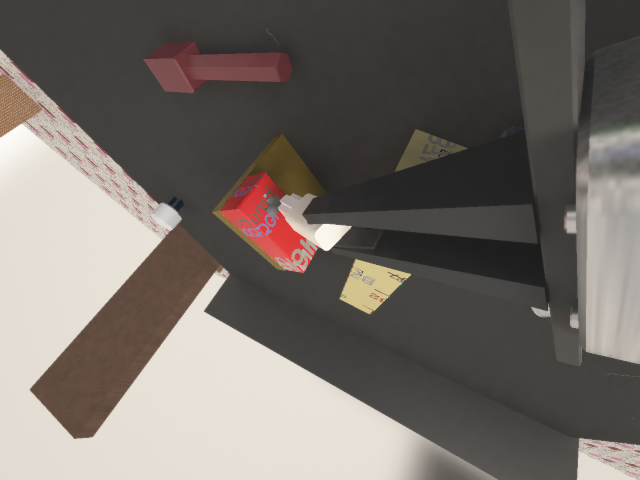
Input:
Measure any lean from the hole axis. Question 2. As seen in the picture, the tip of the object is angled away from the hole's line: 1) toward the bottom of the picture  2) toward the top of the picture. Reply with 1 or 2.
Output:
2

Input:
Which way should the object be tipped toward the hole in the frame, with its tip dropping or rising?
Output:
dropping

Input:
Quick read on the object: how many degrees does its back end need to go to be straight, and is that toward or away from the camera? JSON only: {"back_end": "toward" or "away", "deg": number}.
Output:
{"back_end": "away", "deg": 11}

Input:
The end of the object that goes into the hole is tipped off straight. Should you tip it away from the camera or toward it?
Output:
toward
